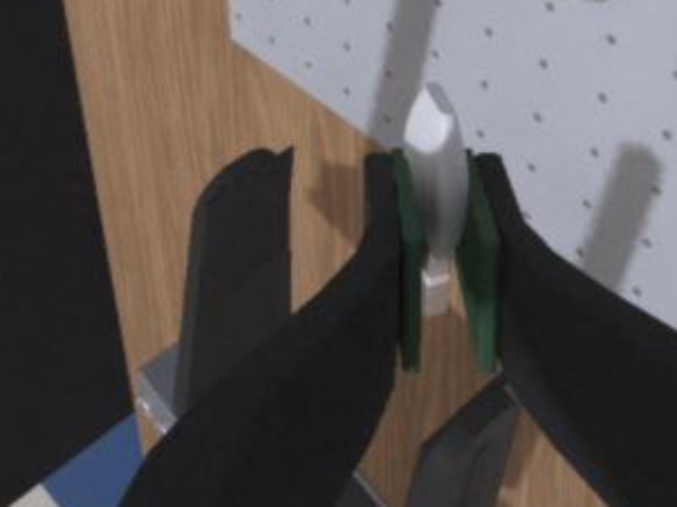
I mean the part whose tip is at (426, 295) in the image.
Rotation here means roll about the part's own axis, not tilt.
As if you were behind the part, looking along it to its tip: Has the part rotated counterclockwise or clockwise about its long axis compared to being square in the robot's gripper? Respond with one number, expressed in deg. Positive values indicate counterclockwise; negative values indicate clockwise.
18
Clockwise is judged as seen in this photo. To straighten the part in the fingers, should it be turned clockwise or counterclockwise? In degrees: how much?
18° clockwise
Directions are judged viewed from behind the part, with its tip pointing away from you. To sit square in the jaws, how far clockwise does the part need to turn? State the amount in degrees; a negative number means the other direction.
18
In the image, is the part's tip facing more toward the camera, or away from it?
Away
